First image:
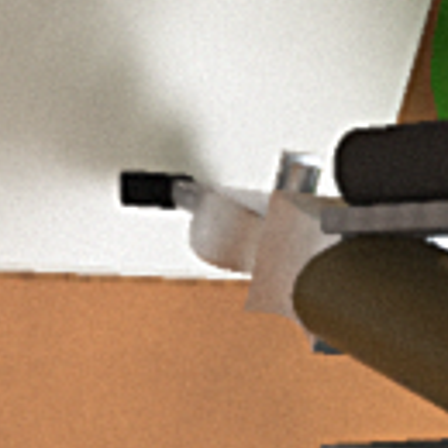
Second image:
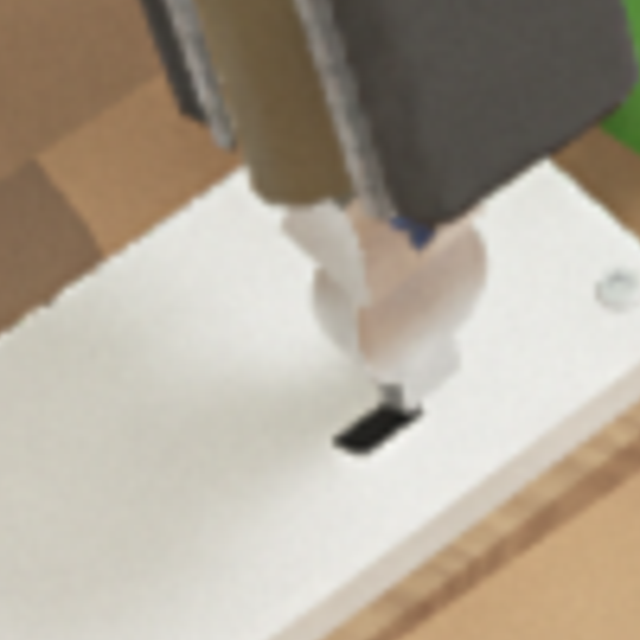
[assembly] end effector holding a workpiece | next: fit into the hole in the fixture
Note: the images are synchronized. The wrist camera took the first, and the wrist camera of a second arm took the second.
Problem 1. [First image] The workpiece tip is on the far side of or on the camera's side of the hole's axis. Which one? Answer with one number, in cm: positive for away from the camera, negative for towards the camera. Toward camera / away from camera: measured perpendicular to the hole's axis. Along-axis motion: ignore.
0.48

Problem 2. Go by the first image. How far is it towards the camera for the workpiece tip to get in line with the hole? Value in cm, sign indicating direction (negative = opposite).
0.48

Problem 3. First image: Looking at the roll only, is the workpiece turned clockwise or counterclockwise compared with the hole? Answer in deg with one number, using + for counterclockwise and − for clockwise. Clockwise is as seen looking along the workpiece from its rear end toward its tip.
0.0

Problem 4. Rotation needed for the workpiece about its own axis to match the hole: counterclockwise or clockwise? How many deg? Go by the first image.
0.0°

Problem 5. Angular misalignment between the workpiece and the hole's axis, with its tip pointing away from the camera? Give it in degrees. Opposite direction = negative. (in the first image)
7.4

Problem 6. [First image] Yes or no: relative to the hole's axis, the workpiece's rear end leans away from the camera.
no

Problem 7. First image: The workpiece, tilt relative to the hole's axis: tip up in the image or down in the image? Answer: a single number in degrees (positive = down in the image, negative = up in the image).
1.0

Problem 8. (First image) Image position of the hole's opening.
[154, 190]

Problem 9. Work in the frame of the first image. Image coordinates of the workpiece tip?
[203, 195]

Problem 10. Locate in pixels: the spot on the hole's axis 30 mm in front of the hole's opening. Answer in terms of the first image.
[362, 313]

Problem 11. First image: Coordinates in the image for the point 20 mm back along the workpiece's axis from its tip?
[321, 258]

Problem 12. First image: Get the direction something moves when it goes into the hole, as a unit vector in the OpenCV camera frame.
[-0.63, -0.43, 0.64]

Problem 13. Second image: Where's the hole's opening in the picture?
[381, 424]

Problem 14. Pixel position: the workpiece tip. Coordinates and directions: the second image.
[426, 382]

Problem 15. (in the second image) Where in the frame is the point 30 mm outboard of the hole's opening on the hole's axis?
[357, 152]

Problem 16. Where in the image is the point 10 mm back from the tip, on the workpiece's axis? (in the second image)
[405, 301]

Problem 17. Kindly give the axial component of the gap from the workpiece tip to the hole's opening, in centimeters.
0.09

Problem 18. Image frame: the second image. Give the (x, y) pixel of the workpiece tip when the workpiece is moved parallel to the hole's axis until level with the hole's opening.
[426, 389]

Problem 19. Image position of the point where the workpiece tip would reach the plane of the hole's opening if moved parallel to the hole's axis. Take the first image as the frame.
[197, 192]
